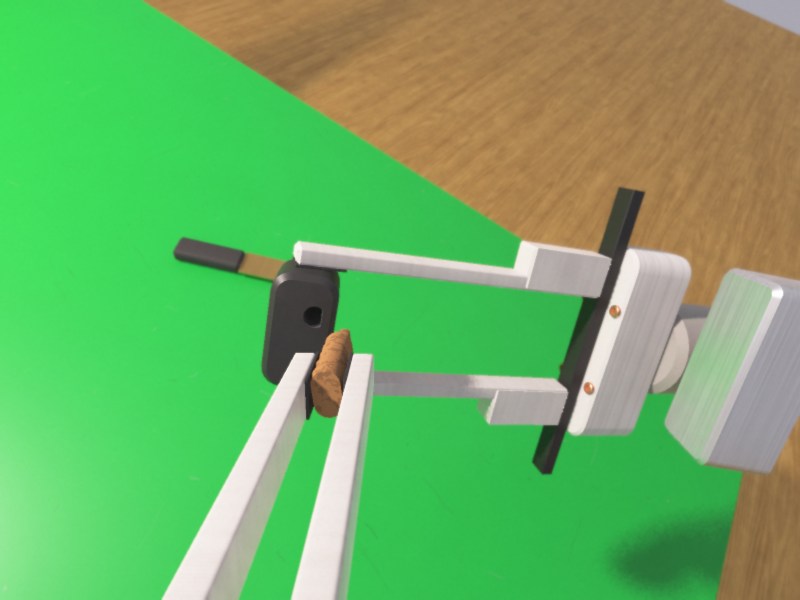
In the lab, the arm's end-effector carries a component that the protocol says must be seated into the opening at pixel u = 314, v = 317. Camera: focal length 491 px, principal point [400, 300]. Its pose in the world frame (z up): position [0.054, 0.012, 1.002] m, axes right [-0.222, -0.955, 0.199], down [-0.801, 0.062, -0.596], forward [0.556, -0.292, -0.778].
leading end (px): [345, 337]
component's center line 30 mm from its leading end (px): [331, 379]
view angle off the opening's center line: 20°
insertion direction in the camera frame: [-0.10, -0.31, 0.95]
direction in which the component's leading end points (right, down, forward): [0.01, -0.28, 0.96]
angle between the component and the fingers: 0°
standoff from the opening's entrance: 3 mm
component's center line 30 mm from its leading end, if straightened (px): [344, 382]
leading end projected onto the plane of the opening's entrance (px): [345, 333]

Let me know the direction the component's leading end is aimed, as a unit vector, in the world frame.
[0.76, -0.30, -0.57]

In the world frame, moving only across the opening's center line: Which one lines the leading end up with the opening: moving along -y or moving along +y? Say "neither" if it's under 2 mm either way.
+y

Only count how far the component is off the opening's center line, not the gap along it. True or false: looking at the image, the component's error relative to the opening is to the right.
True

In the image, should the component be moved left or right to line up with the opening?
Left

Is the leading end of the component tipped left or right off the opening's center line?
right

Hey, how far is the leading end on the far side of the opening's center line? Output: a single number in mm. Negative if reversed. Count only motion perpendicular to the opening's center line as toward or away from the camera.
5

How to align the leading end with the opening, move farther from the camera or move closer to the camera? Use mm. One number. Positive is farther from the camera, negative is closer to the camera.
-5

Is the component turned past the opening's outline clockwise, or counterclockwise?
counterclockwise

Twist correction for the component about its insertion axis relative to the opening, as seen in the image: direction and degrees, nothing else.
clockwise 17°

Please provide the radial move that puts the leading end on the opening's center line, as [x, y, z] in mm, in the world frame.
[4.8, 9.3, 3.4]

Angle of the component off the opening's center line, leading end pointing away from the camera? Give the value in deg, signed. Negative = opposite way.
1
